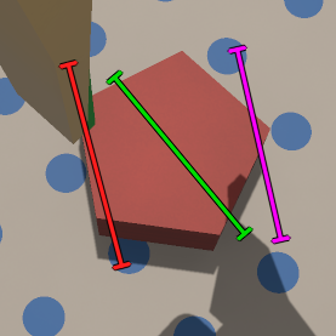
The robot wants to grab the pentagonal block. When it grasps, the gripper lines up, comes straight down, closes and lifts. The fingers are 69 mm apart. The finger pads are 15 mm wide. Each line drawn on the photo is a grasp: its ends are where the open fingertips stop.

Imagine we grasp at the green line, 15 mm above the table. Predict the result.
It's held firmly, and lifts cleanly.
